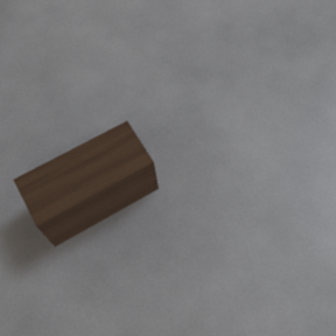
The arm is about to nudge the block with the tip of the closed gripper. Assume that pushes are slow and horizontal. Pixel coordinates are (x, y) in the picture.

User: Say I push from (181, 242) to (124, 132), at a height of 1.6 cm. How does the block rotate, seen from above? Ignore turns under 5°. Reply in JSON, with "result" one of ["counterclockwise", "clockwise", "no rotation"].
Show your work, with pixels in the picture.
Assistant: In the picture, it goes mostly up.
The center of mass is at (90, 184).
The push's line passes right of the center of mass.
Pushing up, right of the center of mass, turns it counterclockwise.
Answer: {"result": "counterclockwise"}
